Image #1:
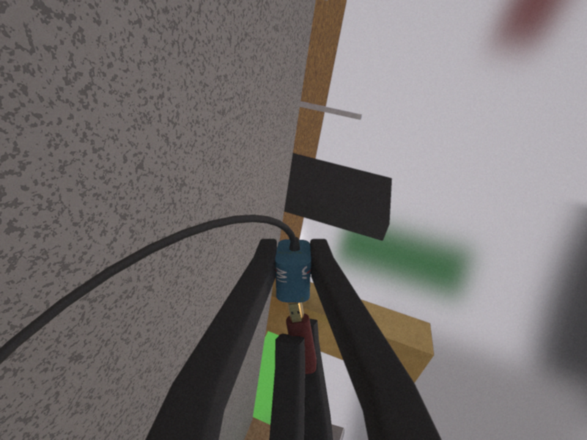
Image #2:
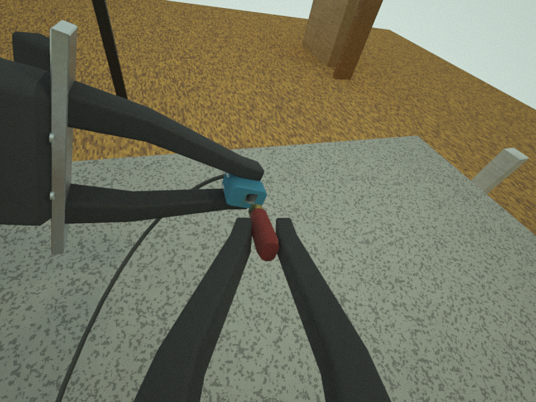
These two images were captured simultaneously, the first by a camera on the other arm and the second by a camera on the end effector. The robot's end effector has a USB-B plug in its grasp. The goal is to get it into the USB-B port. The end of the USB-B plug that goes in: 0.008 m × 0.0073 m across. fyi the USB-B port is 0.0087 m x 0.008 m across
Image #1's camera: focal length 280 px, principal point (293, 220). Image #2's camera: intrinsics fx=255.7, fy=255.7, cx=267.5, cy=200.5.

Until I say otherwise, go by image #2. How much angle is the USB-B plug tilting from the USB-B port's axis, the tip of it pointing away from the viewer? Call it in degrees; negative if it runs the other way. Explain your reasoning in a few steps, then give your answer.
If it were straight, the USB-B plug would be seen about 42° from end-on
It's seen about 30° from end-on
Its back end leans 42 - 30 = 12° toward the viewer, so its tip points away from the viewer
Final answer: +12
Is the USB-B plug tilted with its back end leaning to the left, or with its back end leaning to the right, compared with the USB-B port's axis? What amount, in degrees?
0°
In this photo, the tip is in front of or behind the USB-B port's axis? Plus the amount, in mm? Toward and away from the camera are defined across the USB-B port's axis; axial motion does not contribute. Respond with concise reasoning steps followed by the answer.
Image #2: tip at (254, 208), USB-B port at (250, 198)
Image #1: tip at (293, 300), USB-B port at (294, 284)
Let g be the gap along the axis, d the offset away from image #2's camera, and s the offset to the right in image #2
s ≈ -0.1 mm
In image #2 it looks 7.4 mm out along the axis: 0.64 g + 0.77 d = 7.4
In image #1 it looks 9.0 mm out along the axis: 0.82 g - 0.35 d - 0.46 s = 9.0
Solving: g = 11.1 mm, d = 0.4 mm
Final answer: Behind, 0.4 mm
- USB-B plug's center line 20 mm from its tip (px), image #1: (299, 330)
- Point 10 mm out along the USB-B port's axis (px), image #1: (294, 299)
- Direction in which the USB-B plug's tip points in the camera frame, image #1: [-0.17, -0.96, -0.24]
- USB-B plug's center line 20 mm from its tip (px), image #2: (259, 224)
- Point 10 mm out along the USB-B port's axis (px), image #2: (254, 207)
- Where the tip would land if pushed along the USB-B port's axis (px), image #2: (250, 199)
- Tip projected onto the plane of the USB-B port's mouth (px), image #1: (293, 284)
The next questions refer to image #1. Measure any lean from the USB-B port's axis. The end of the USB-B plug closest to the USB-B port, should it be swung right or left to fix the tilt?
It should be swung right.
